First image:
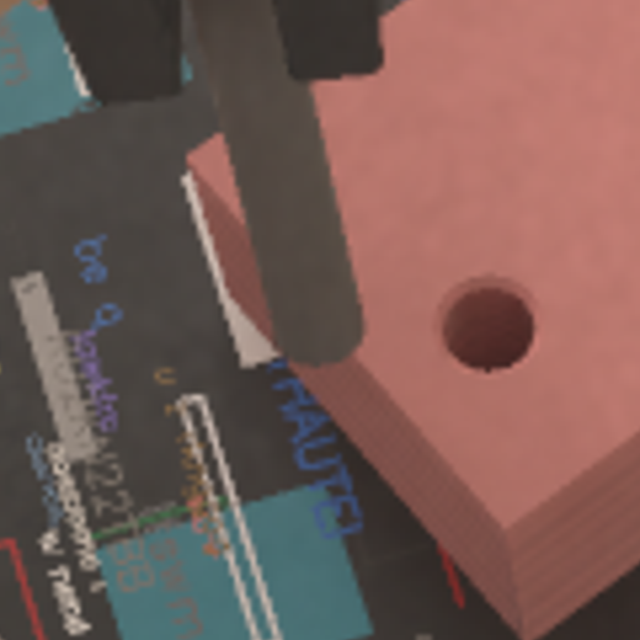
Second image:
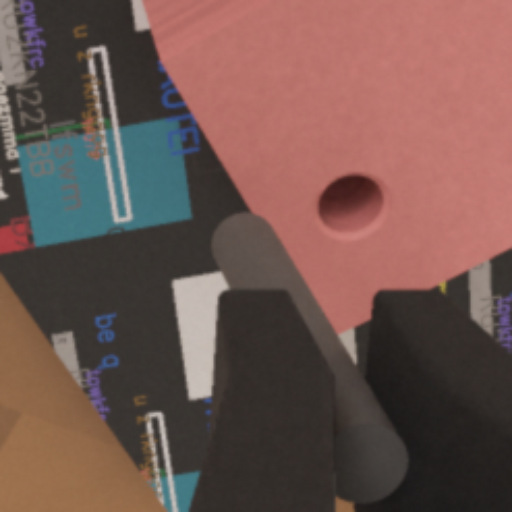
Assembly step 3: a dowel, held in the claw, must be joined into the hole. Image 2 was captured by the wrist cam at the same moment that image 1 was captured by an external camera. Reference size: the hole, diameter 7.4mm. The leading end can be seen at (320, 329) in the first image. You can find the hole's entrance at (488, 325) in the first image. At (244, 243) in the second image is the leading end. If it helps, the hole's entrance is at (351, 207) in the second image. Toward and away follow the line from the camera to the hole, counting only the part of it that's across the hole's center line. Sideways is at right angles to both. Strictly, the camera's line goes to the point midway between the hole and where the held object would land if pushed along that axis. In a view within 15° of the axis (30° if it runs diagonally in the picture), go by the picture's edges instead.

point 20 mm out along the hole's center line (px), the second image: (393, 298)
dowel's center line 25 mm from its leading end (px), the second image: (286, 321)
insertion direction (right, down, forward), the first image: [-0.02, 0.27, 0.96]

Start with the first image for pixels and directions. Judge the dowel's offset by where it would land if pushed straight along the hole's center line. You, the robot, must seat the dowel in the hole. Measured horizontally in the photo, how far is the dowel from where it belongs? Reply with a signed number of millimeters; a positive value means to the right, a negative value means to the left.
-13.1 mm
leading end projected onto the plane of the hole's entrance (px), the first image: (328, 360)
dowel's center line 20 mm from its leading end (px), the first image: (280, 165)
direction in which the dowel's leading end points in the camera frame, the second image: [0.00, -0.36, 0.93]
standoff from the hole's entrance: 5.5 mm

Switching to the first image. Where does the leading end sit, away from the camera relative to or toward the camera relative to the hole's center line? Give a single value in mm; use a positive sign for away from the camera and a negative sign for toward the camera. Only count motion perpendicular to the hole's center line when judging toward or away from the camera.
-0.1

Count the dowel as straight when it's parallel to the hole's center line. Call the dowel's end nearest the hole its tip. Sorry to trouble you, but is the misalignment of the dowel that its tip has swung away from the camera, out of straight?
No

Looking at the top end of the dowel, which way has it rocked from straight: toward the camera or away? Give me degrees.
Away from the camera, 12°
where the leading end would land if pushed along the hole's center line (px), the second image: (235, 219)

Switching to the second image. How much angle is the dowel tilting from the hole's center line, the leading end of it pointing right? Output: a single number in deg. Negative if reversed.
-4

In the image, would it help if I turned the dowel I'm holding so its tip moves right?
Yes

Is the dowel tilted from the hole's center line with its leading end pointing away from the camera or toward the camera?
away

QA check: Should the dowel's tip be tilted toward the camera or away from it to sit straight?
The tip should be tilted 11° toward the camera.
